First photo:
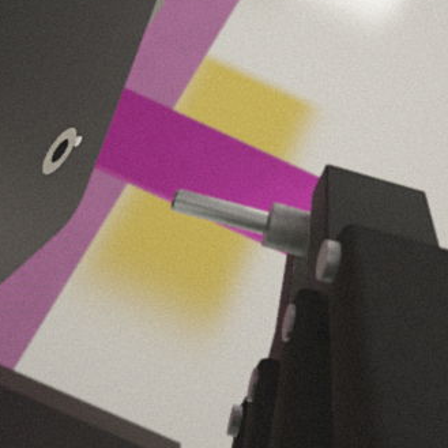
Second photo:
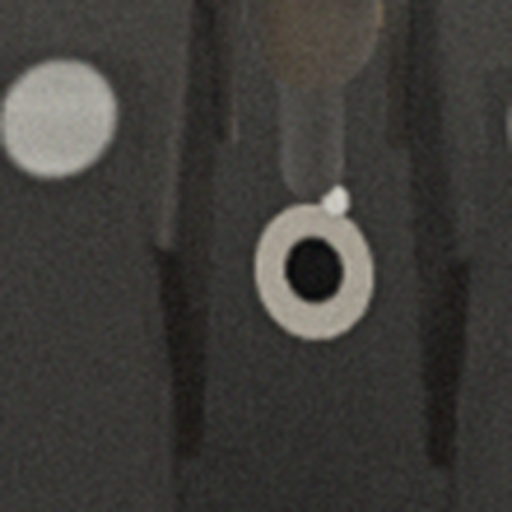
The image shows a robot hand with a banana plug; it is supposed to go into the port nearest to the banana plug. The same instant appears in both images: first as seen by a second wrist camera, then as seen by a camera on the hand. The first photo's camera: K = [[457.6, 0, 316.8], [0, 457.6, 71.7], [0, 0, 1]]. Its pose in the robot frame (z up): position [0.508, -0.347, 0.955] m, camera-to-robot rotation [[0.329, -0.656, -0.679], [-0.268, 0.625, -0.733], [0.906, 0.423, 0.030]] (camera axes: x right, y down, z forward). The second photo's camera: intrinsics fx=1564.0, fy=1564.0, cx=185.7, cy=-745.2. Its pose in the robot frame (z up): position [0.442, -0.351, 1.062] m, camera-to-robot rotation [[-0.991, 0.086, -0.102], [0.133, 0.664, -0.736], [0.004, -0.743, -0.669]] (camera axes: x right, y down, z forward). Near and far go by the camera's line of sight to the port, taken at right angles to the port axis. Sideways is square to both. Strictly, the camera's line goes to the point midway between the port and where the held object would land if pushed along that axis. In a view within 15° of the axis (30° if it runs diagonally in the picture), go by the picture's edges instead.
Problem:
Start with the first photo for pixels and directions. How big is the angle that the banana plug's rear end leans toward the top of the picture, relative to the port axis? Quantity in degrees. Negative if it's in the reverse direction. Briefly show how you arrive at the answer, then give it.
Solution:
Leading end at (173, 199)
20 mm back along its center line: (278, 226)
If it were straight, that would be at (272, 244)
The difference has a component of 18.2 px toward the top of the picture
At about 5.72 px/mm, that's 18.2 / 5.72 = 3.2 mm
Its rear end leans asin(3.2 / 20) = 9° that way, so its leading end points toward the bottom of the picture
Final answer: 9

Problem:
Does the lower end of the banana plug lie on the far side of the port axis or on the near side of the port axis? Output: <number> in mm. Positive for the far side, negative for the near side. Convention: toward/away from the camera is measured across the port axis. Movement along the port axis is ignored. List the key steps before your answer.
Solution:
The first photo: leading end at (173, 199), port at (60, 150)
The second photo: leading end at (312, 174), port at (313, 269)
Let g be the gap along the axis, d the offset away from the first photo's camera, and s the offset downward in the first photo
s ≈ -0.5 mm
In the first photo it looks 20.7 mm out along the axis: 0.94 g + 0.35 d = 20.7
In the second photo it looks -1.3 mm across the axis (right is positive): 0.65 d + 0.76 s = -1.3
Solving: g = 22.5 mm, d = -1.4 mm
Final answer: -1.4

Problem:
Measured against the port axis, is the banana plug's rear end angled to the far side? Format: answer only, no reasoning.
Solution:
Yes
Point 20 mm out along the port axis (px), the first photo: (159, 195)
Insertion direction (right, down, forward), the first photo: [-0.91, -0.42, -0.03]
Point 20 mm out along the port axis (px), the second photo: (330, 181)
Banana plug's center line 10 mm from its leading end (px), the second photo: (311, 95)
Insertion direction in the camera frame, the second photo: [0.00, 0.74, 0.67]
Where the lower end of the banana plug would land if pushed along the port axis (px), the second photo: (295, 276)
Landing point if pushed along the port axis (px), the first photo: (58, 147)

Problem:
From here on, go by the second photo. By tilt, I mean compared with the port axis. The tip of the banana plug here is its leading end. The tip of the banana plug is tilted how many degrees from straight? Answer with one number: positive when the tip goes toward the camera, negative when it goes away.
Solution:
+8°

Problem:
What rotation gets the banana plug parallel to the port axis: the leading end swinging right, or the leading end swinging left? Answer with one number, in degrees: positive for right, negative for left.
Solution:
-5

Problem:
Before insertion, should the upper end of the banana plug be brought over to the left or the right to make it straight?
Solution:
right

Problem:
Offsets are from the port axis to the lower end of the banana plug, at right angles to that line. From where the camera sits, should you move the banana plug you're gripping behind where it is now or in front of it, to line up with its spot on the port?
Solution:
Behind
